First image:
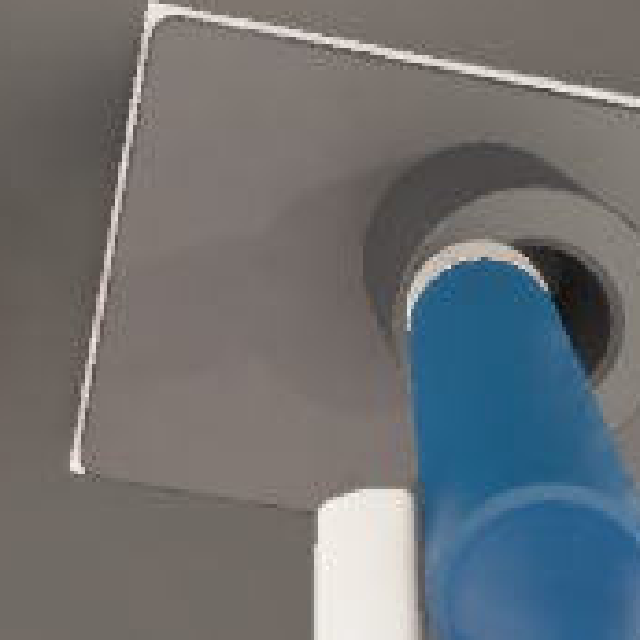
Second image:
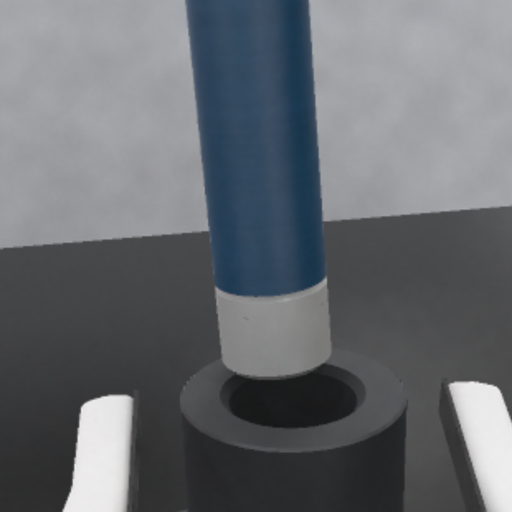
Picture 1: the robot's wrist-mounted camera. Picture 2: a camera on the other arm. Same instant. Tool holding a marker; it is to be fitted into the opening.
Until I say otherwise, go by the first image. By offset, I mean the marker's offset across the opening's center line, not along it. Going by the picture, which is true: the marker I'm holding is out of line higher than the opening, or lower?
higher

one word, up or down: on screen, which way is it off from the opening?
up

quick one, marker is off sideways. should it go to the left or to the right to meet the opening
to the right

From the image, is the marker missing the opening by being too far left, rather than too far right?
Yes
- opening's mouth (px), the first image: (534, 327)
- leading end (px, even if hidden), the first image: (477, 309)
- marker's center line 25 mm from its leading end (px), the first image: (488, 353)
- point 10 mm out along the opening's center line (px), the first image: (547, 343)
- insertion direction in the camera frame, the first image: [-0.10, -0.25, 0.96]
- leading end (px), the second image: (277, 360)
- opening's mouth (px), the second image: (292, 392)
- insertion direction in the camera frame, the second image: [0.04, 0.89, 0.45]
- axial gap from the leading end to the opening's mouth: 1.9 mm
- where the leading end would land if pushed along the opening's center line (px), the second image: (277, 371)
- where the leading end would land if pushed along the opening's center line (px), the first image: (475, 306)
